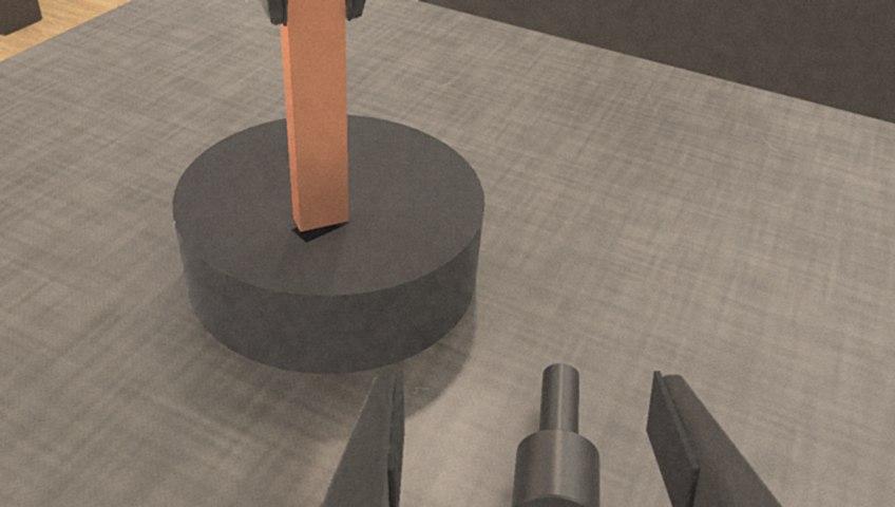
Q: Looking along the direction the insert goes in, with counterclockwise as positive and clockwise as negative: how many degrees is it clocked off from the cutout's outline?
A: -17°
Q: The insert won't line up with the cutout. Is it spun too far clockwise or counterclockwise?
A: It's spun 17° too far clockwise.
